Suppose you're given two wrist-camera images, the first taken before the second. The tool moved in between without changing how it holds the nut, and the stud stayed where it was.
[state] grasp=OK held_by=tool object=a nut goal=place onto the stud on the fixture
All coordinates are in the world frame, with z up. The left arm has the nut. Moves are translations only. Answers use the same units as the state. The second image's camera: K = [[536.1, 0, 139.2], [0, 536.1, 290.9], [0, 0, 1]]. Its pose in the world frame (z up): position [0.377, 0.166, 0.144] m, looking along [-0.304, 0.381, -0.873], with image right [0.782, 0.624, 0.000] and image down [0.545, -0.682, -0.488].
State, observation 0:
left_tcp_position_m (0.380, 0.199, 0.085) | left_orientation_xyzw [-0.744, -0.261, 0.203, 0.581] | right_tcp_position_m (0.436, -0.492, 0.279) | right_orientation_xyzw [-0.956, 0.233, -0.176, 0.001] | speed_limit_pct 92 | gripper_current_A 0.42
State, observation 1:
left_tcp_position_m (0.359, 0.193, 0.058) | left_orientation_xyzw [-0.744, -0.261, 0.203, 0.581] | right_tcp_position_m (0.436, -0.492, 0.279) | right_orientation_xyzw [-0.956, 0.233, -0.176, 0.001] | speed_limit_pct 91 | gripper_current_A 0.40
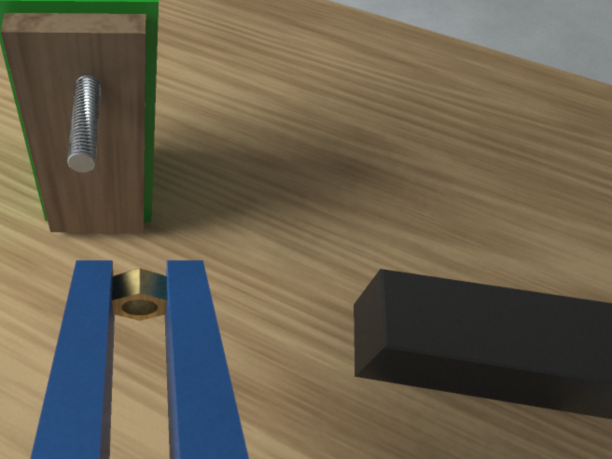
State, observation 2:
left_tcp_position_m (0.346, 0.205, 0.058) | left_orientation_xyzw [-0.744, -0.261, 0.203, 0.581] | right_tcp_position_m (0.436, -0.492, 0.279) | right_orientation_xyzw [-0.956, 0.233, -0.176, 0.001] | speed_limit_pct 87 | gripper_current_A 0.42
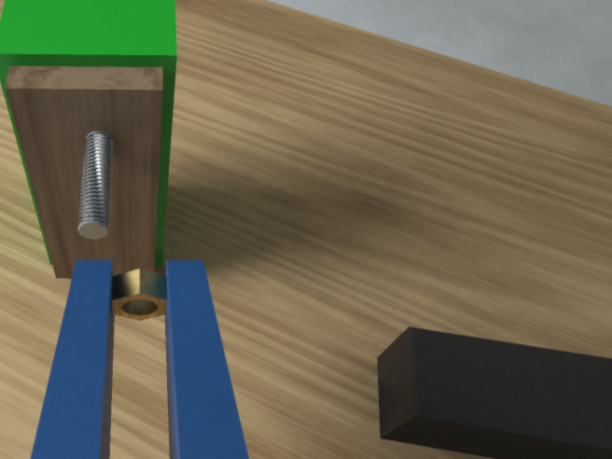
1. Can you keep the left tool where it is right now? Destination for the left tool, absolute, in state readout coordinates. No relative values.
(0.346, 0.205, 0.058)

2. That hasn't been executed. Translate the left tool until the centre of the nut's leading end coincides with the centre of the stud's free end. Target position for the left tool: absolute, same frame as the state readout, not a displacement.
(0.332, 0.208, 0.059)
